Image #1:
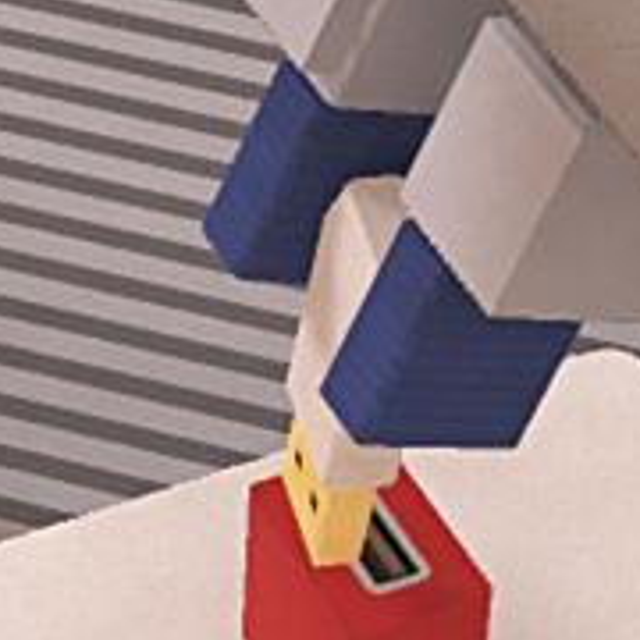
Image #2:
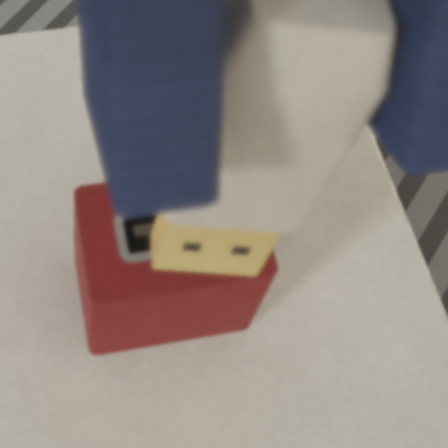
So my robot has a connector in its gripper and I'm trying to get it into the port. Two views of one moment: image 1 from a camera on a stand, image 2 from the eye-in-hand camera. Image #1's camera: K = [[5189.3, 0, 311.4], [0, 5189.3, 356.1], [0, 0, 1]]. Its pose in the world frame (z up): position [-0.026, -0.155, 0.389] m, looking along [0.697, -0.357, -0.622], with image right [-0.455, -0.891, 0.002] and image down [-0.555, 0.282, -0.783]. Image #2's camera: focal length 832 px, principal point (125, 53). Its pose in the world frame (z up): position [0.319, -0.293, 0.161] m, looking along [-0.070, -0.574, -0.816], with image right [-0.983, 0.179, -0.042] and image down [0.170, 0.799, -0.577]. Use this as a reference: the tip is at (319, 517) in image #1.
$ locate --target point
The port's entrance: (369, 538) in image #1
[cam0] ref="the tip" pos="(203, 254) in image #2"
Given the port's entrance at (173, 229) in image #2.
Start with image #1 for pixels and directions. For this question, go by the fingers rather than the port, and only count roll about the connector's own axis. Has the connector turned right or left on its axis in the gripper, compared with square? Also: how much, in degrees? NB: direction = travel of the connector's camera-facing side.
Left, 11°

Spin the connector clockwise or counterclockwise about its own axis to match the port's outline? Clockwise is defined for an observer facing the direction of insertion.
Counterclockwise

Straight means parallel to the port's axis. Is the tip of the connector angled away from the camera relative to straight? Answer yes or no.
yes

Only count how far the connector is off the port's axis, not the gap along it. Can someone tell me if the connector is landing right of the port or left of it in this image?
It's landing left of it.

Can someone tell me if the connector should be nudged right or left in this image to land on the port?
It should be nudged right.

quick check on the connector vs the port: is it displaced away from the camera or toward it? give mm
toward the camera, 4.4 mm

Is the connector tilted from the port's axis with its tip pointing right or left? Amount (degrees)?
Left, 7°

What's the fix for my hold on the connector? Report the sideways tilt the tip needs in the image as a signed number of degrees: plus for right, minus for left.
7°

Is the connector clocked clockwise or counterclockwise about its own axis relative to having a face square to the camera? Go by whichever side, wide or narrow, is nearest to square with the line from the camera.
Counterclockwise

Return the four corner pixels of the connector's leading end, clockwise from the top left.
(280, 472), (325, 467), (359, 563), (313, 568)

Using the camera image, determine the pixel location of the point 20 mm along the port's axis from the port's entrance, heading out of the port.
(380, 387)

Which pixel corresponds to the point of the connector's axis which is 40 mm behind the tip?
(390, 227)

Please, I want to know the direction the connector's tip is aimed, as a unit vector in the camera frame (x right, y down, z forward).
[-0.16, 0.67, 0.73]

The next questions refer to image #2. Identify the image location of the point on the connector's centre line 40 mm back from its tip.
(317, 8)

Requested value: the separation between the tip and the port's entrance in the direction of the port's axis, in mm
6.7 mm

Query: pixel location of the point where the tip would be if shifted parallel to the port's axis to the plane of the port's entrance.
(196, 277)

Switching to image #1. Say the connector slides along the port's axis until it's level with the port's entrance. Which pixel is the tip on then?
(316, 567)
